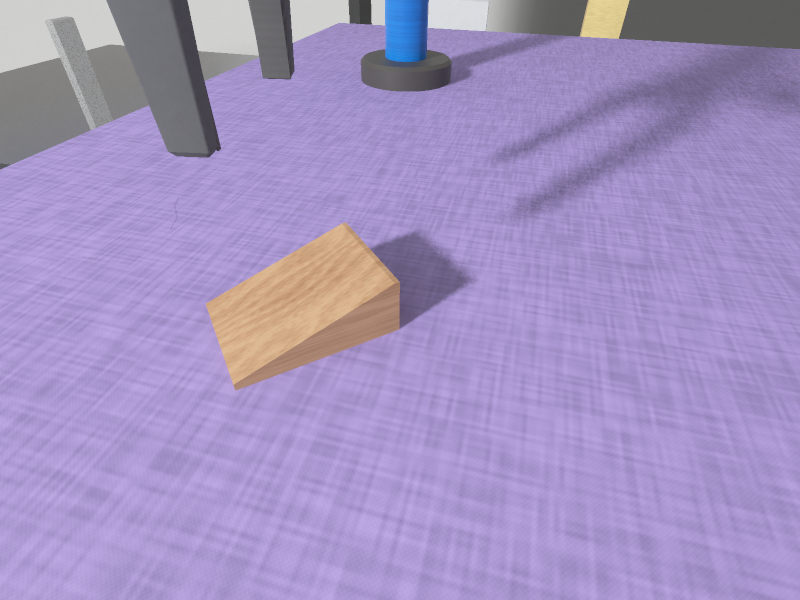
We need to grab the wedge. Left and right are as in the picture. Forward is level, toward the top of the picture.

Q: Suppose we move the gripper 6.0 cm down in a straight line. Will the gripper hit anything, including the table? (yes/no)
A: no
